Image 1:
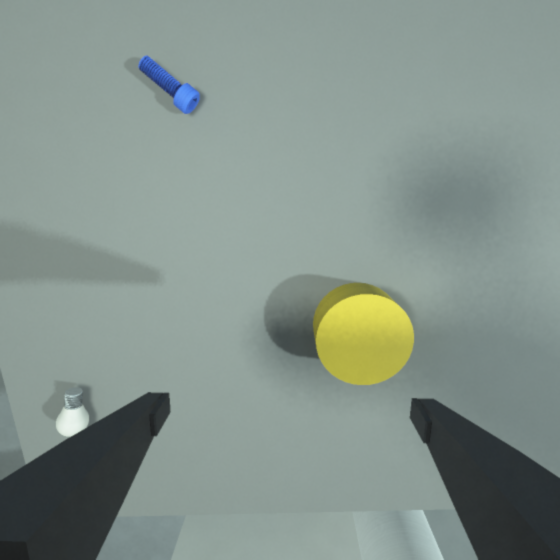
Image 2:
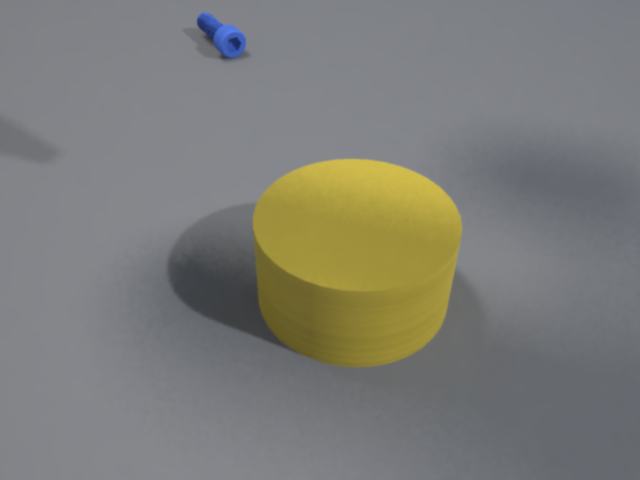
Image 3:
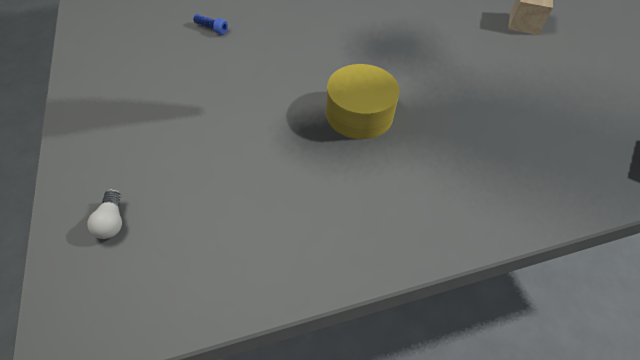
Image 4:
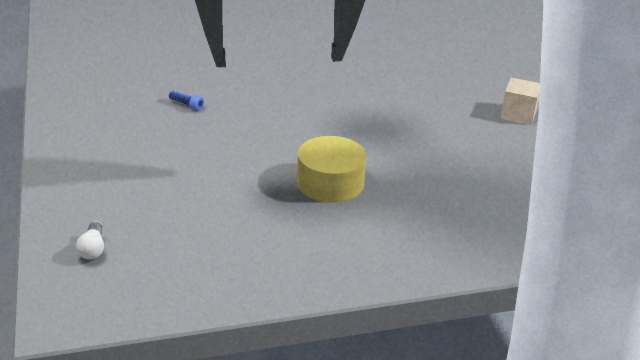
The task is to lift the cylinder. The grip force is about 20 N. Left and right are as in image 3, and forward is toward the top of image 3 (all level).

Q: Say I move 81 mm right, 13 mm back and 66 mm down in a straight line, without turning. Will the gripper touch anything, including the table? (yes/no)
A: no
